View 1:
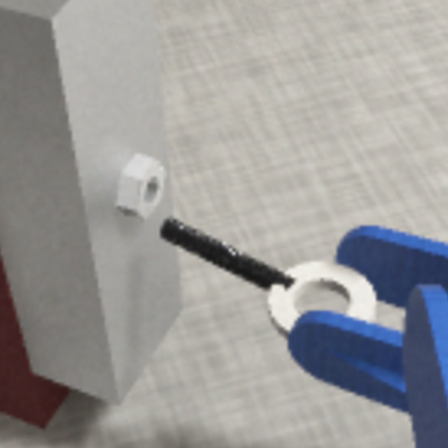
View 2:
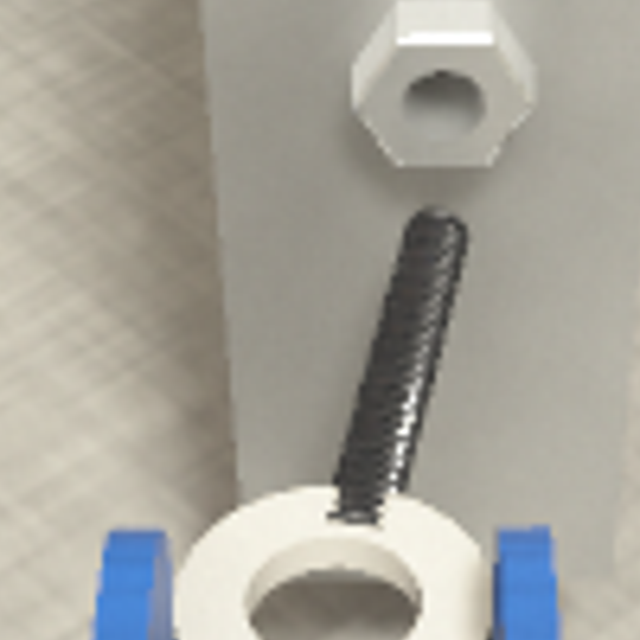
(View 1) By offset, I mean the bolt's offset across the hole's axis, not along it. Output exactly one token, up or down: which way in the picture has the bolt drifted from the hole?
down
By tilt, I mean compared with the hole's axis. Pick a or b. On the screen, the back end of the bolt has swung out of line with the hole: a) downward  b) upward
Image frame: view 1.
a
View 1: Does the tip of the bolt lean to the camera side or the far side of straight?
It leans to the far side, by 7°.
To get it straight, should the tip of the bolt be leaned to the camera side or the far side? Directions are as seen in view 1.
Lean it 7° to the camera side.
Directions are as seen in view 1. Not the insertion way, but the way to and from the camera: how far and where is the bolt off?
6.6 mm too far from the camera
